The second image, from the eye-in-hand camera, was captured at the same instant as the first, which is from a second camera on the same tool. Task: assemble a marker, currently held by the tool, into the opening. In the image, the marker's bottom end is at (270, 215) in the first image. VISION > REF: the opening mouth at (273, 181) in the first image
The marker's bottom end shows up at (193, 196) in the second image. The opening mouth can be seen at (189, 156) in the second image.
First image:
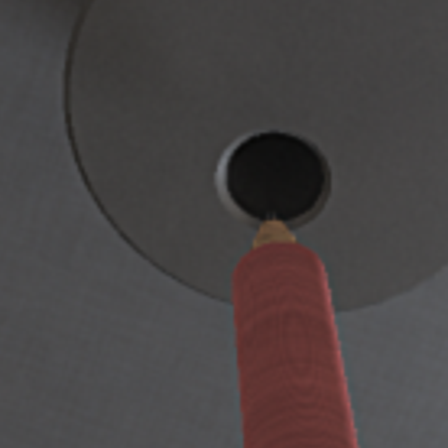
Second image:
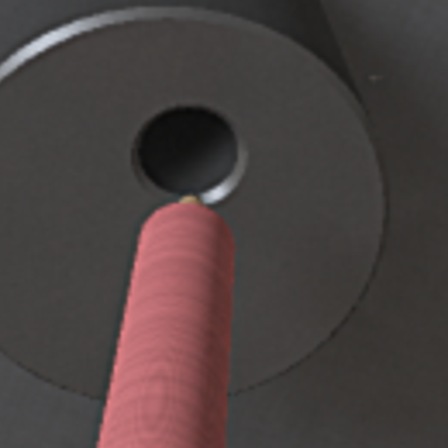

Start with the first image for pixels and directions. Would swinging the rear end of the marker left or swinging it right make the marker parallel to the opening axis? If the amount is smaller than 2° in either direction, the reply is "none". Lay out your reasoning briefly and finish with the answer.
Leading end at (270, 215)
30 mm back along its center line: (289, 360)
If it were straight, that would be at (250, 334)
The difference has a component of 42.3 px right
At about 8.67 px/mm, that's 42.3 / 8.67 = 4.9 mm
Its rear end leans asin(4.9 / 30) = 9° that way, so its leading end points left
=> Left
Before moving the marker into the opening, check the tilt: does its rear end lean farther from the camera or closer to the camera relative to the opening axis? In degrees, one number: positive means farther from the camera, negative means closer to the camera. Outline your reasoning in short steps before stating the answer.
Leading end at (270, 215)
30 mm back along its center line: (289, 360)
If it were straight, that would be at (250, 334)
The difference has a component of 22.6 px farther from the camera
At about 7.47 px/mm, that's 22.6 / 7.47 = 3.0 mm
Its rear end leans asin(3.0 / 30) = 6° that way, so its leading end points closer to the camera
=> +6
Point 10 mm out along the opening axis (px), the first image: (268, 212)
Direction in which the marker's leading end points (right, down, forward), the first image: [-0.14, -0.45, 0.88]
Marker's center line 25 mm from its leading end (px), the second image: (181, 288)
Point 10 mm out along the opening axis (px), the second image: (195, 195)
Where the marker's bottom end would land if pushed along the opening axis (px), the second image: (187, 155)
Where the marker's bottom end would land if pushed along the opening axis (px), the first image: (275, 182)
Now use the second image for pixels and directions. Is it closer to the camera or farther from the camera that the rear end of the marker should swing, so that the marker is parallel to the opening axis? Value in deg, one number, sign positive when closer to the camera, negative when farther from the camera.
-9
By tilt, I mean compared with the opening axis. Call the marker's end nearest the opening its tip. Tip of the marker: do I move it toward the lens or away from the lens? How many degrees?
Toward the lens, 9°
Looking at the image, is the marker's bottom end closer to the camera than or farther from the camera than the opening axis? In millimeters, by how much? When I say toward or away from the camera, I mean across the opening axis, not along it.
0.2 mm closer
